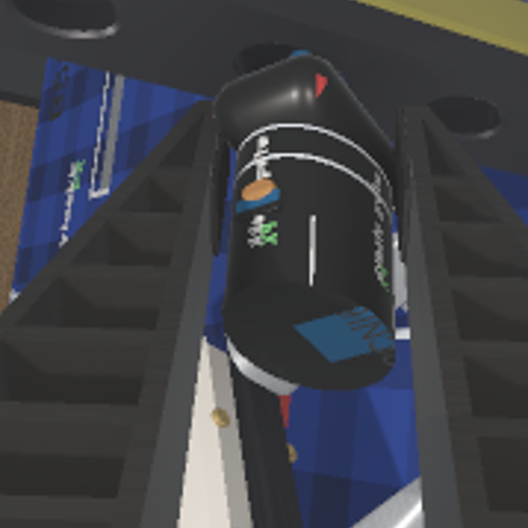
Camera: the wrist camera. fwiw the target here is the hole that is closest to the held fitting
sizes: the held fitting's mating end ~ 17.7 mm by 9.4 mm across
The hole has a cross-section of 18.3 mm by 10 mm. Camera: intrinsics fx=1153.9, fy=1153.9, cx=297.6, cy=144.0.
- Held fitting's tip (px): (318, 80)
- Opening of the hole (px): (284, 69)
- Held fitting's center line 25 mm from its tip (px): (314, 189)
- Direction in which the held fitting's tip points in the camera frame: [0.03, -0.76, 0.65]
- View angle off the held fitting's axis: 46.1 degrees
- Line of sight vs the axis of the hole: 46.9 degrees
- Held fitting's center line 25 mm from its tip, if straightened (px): (347, 188)

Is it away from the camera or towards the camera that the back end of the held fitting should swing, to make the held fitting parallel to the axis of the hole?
Away

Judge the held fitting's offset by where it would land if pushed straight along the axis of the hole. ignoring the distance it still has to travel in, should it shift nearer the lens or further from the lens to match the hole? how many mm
nearer the lens, 2.5 mm

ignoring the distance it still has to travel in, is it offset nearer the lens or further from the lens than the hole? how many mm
further from the lens, 2.5 mm

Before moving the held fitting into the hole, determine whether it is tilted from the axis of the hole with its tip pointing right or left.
Right

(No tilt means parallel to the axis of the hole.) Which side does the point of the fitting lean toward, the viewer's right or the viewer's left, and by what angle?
The viewer's right, 12.2°

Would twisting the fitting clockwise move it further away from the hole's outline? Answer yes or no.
Yes

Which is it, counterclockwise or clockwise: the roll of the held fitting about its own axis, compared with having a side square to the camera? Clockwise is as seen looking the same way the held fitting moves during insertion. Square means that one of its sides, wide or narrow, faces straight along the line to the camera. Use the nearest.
Counterclockwise

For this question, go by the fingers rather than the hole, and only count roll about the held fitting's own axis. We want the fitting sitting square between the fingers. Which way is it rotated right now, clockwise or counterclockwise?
Right now it's rotated counterclockwise, by 30.7°.

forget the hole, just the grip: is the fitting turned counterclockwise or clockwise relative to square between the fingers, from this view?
counterclockwise
